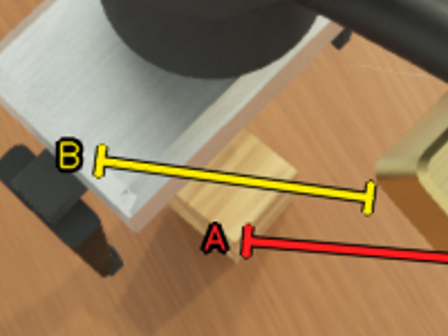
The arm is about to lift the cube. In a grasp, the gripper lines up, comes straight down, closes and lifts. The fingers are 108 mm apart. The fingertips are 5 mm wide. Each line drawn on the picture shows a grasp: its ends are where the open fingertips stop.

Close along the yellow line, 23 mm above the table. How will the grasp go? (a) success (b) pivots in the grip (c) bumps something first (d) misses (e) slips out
a
